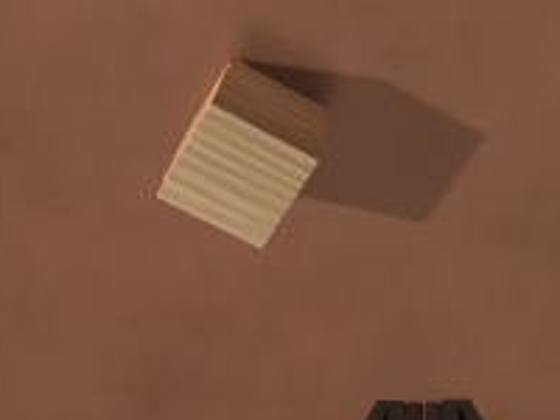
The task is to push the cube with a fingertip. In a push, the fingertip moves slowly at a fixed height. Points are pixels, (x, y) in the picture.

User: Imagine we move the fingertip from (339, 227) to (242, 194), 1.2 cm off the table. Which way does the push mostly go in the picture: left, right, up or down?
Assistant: left

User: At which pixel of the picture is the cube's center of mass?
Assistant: (246, 151)

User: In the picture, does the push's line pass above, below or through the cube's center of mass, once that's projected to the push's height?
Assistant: Below it

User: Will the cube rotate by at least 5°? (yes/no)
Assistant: yes
